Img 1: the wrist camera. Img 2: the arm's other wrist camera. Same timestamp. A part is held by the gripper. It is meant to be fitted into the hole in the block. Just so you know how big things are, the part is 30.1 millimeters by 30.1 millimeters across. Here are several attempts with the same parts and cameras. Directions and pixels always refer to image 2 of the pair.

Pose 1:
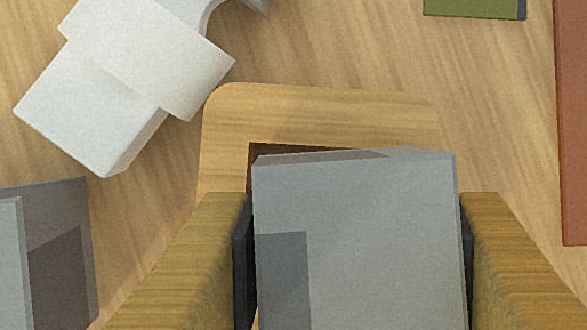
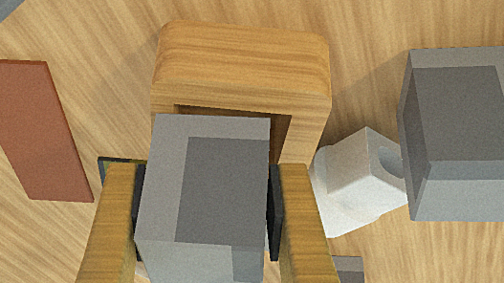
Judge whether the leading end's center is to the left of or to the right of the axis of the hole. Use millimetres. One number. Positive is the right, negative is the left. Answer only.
-3
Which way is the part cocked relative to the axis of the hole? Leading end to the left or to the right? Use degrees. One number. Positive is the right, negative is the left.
+1
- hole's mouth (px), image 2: (227, 142)

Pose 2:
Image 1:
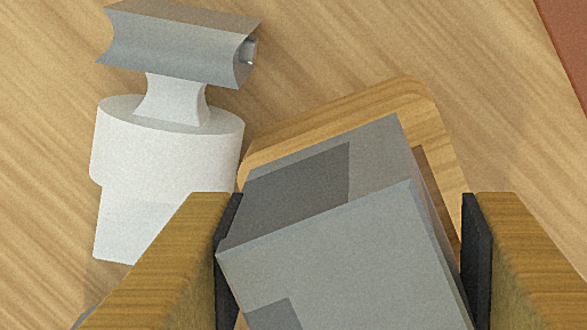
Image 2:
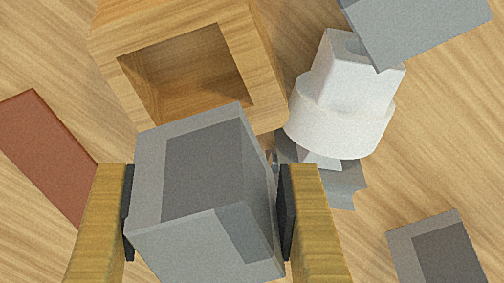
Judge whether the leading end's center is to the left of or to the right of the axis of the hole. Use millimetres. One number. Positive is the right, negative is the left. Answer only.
+7
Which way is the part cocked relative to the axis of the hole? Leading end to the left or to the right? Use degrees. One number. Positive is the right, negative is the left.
0
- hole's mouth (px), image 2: (186, 82)

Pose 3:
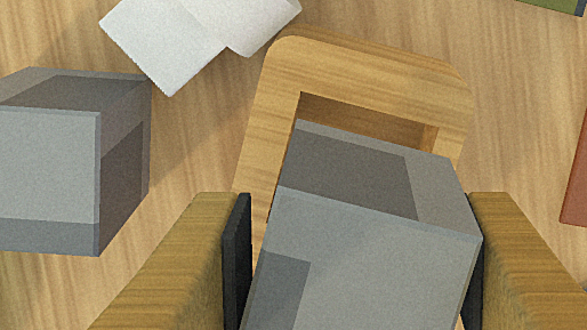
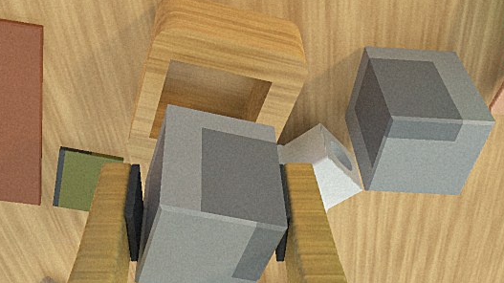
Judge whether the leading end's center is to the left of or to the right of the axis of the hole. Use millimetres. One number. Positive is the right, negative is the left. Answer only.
0
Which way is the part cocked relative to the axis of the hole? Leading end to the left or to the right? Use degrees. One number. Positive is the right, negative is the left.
0
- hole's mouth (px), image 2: (208, 110)

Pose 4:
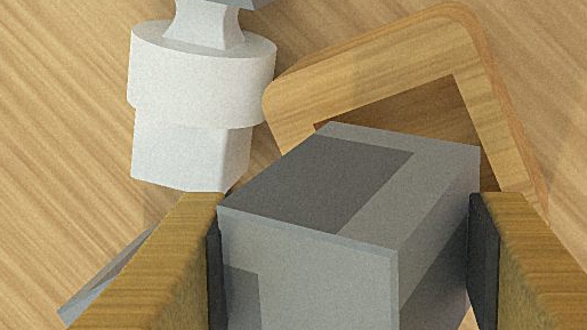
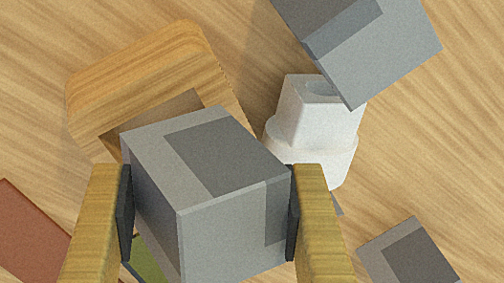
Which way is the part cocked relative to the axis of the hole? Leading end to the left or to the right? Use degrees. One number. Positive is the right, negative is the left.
-15
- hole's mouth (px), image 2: (168, 147)
